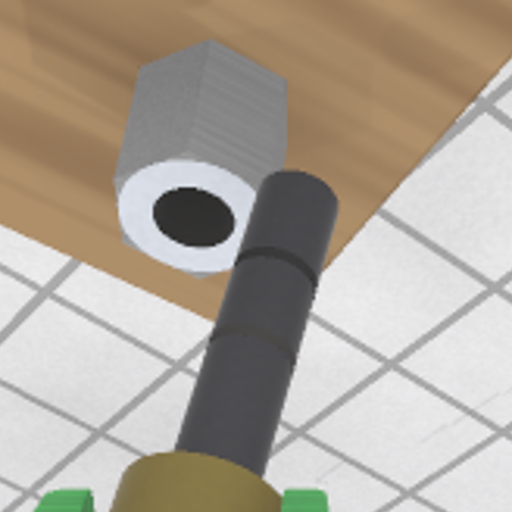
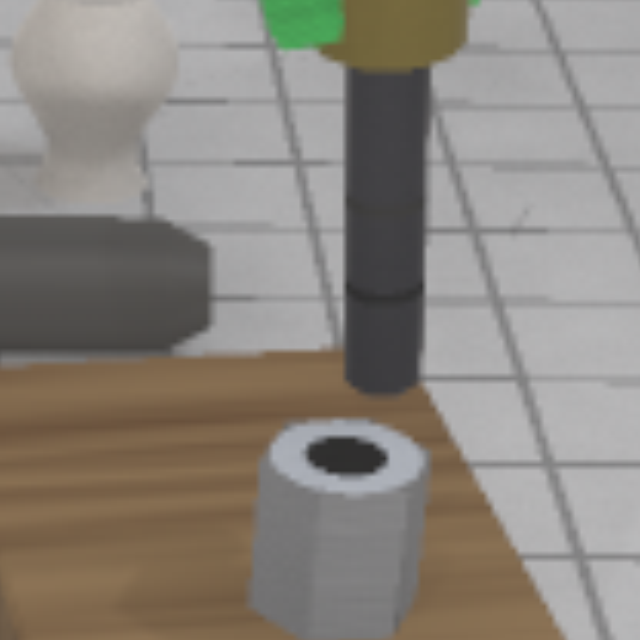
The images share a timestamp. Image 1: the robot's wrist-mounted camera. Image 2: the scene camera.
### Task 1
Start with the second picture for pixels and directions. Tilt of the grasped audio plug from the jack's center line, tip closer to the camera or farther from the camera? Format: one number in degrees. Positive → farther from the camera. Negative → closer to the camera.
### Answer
5
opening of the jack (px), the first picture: (193, 217)
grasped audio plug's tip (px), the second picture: (382, 383)
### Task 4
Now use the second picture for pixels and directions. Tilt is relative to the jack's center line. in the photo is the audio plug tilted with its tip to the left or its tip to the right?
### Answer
right
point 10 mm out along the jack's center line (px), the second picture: (357, 340)
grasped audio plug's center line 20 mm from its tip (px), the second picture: (386, 157)
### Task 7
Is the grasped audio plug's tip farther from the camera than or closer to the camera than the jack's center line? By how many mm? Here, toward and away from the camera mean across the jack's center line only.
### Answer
10 mm farther
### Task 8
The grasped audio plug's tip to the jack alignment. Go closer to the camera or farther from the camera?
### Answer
closer
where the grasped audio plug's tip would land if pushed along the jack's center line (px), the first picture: (303, 178)
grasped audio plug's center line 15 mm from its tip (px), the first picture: (256, 338)
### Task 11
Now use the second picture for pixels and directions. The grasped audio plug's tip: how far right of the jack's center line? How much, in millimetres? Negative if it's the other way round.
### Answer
2
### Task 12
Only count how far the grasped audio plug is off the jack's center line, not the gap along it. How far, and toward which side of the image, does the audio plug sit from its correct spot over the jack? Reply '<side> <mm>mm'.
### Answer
right 2mm
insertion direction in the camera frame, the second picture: [-0.02, 0.80, 0.61]
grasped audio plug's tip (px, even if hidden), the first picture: (301, 192)
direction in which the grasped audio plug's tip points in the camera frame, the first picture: [0.17, -0.82, 0.55]
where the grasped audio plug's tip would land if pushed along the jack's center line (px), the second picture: (380, 401)
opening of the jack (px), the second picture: (346, 456)
